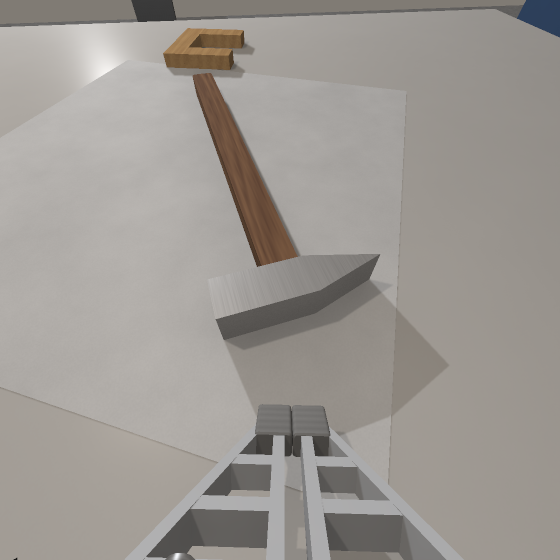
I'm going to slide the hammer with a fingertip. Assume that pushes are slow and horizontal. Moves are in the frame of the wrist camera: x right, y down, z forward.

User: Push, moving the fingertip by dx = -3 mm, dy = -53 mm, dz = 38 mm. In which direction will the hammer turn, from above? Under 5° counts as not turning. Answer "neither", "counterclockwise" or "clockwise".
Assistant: neither

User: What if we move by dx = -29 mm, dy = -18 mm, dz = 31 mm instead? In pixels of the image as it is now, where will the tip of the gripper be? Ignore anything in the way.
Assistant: (225, 341)

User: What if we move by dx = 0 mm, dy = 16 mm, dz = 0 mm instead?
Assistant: (291, 461)

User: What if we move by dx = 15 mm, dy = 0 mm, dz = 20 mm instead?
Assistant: (325, 391)

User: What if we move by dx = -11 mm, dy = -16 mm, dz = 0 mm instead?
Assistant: (258, 369)

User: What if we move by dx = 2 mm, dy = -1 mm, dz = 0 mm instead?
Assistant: (297, 413)

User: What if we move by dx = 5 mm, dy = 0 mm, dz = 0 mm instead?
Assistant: (306, 414)
